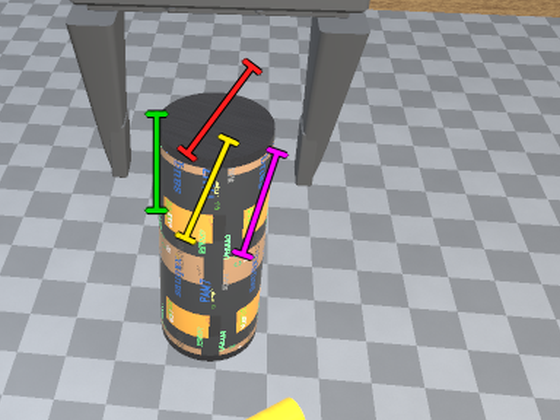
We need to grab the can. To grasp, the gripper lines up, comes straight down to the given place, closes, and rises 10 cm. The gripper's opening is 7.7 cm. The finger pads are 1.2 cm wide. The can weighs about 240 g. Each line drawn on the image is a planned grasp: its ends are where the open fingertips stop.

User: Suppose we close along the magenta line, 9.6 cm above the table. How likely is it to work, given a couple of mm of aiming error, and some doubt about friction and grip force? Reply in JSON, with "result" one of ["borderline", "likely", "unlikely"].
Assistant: {"result": "unlikely"}
